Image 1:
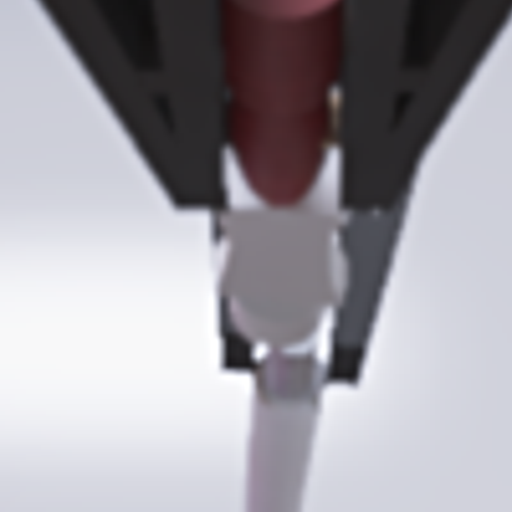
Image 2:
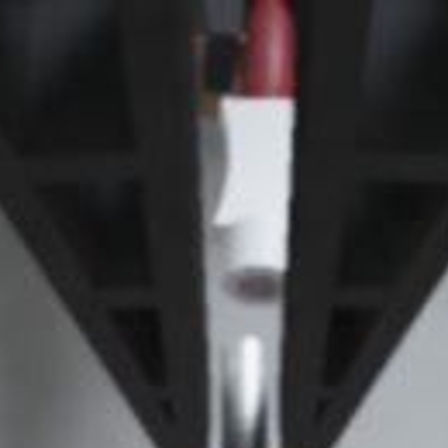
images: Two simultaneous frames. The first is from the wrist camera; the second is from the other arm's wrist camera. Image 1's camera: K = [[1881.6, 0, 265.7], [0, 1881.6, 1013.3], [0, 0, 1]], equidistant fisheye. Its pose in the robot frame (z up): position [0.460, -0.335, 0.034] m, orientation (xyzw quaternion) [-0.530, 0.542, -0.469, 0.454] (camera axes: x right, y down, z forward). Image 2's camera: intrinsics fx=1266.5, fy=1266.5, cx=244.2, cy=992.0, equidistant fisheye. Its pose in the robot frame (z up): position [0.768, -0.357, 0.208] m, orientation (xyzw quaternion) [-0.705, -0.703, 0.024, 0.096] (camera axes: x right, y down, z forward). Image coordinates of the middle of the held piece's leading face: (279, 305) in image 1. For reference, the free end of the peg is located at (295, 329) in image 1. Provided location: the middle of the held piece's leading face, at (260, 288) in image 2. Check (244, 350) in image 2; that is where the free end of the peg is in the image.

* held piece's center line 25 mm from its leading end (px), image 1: (280, 215)
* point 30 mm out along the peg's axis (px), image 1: (309, 228)
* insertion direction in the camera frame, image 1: [-0.03, -0.03, 1.00]
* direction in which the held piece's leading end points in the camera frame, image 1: [0.00, -0.03, 1.00]
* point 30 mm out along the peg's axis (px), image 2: (244, 174)
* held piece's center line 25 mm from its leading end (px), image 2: (264, 150)
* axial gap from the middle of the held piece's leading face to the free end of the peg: 0.0109 m
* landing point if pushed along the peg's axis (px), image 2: (260, 355)
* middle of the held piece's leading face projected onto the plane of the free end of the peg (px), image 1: (275, 338)
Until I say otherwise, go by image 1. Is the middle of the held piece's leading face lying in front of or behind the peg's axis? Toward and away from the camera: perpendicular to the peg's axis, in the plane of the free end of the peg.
in front
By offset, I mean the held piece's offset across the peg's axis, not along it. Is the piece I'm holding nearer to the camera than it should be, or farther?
It's nearer than it should be.
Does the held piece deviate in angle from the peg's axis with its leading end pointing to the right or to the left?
right
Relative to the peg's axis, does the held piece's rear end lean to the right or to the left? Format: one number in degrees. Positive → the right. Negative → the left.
-2
